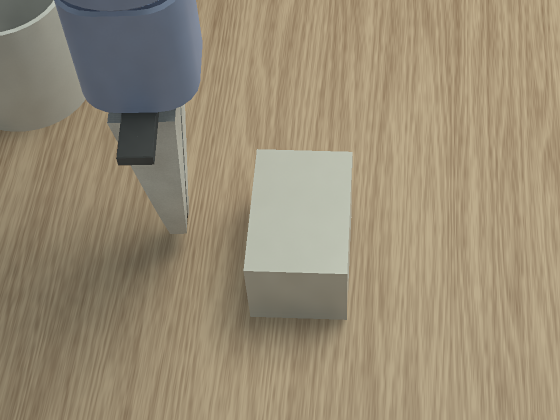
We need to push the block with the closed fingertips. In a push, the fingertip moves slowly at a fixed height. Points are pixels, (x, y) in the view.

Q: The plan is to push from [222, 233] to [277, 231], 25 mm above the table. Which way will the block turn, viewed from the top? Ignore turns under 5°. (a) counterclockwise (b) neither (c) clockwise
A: b
